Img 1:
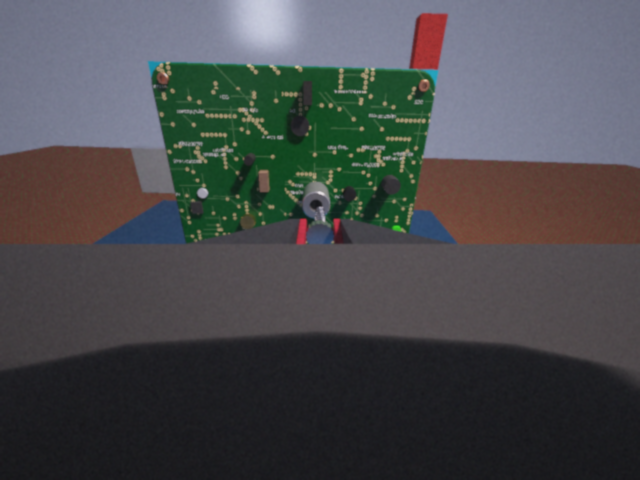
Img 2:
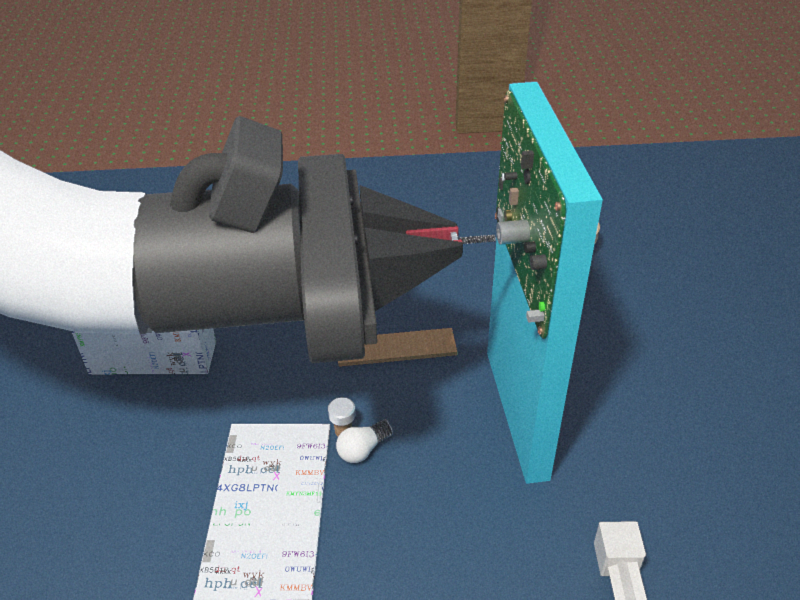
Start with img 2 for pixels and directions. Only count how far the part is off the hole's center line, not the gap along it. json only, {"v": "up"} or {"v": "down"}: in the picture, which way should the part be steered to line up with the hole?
{"v": "up"}
